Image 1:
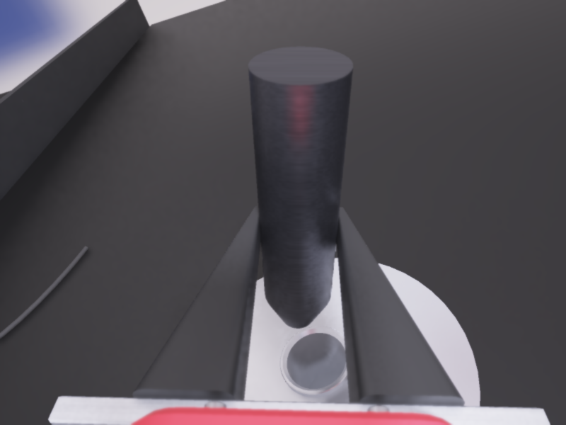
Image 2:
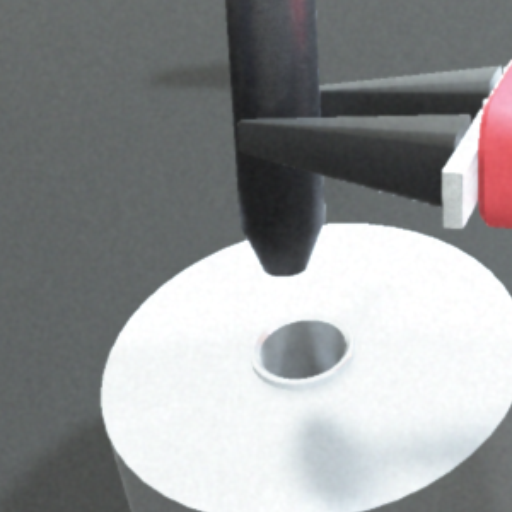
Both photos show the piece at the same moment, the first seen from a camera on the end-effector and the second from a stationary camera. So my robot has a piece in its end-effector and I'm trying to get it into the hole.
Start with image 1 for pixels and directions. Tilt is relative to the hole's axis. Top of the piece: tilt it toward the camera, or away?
Away
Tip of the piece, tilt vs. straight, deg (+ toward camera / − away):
-6°
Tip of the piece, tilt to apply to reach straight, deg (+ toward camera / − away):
6°
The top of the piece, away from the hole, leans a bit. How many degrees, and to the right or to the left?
14° to the right
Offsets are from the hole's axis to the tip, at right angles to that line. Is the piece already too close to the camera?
No
